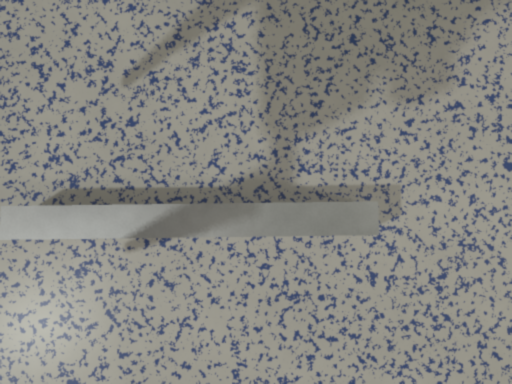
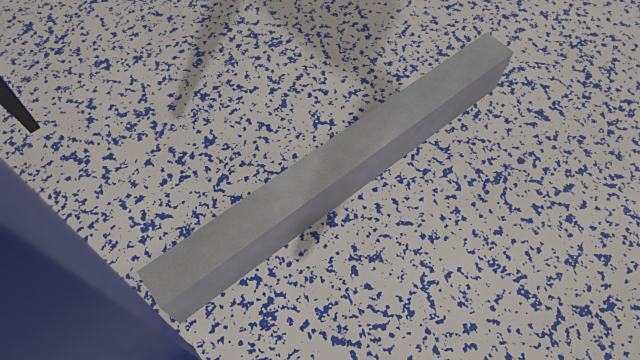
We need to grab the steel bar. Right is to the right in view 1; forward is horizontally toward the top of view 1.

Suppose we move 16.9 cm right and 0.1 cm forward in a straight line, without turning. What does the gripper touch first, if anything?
Nothing
